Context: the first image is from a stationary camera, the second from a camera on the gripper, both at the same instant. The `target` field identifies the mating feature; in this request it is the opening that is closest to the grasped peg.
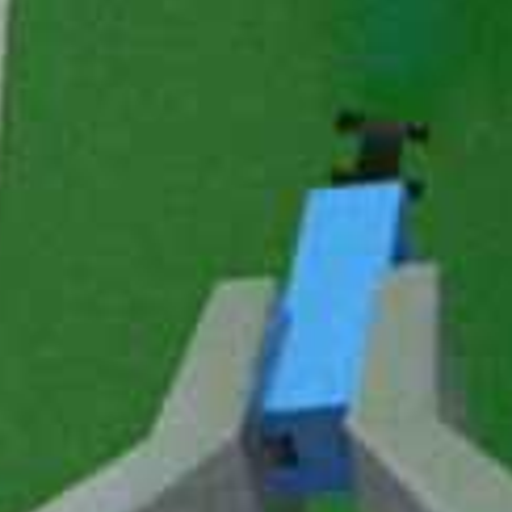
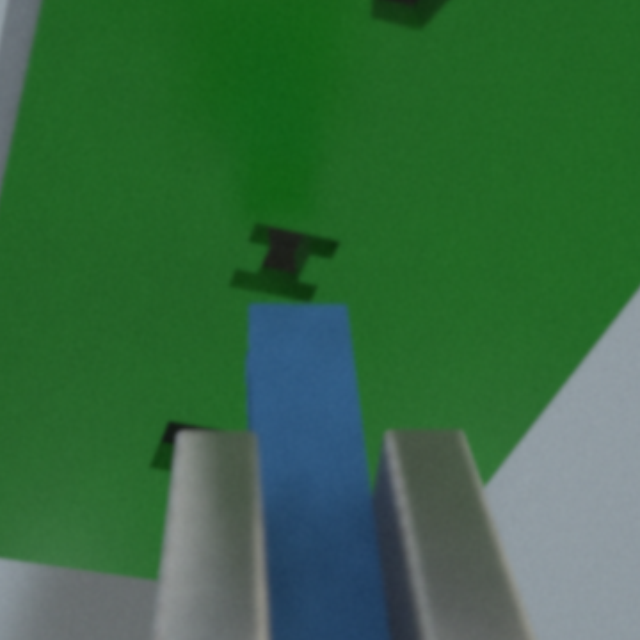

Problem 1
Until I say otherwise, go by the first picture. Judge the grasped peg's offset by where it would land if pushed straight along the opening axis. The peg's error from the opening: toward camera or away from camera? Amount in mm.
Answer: Away from camera, 1 mm.

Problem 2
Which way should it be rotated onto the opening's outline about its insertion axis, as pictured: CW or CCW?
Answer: CW

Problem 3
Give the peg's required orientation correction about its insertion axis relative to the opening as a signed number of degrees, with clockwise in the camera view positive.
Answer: 16°
